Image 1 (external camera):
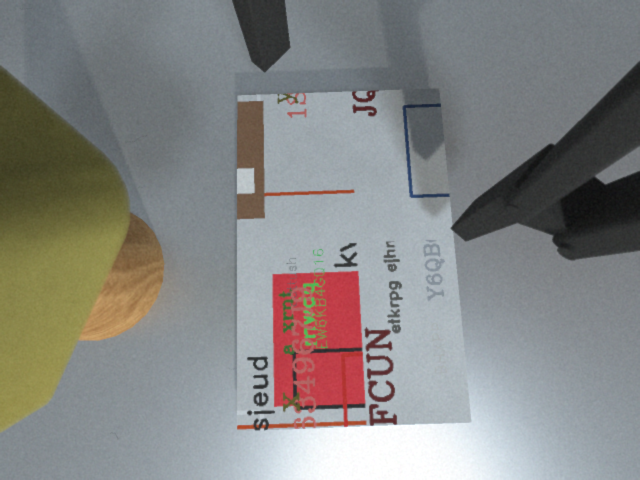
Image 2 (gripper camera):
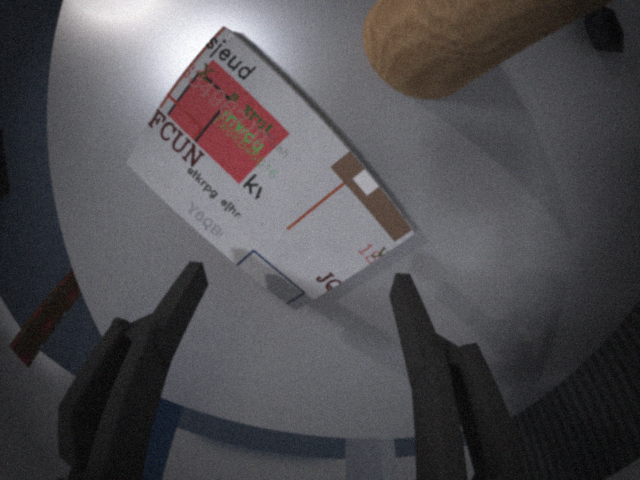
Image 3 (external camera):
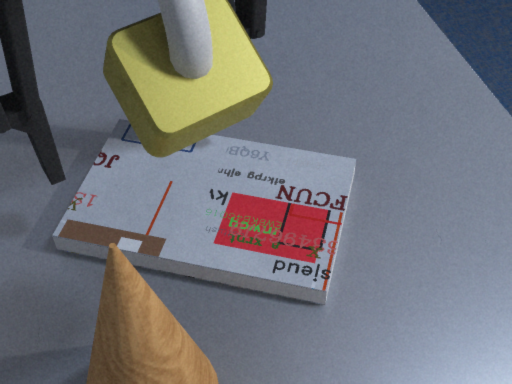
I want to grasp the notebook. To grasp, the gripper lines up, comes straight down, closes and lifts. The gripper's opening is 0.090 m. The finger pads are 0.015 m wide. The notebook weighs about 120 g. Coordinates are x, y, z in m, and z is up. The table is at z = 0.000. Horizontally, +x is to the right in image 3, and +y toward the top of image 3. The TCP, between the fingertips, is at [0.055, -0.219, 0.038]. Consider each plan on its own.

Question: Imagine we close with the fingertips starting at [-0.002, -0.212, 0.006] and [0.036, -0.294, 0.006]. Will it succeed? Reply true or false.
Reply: false

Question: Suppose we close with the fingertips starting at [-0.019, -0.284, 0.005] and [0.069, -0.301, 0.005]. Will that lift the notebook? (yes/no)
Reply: no

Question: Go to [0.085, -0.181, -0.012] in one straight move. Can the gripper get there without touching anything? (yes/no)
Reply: no
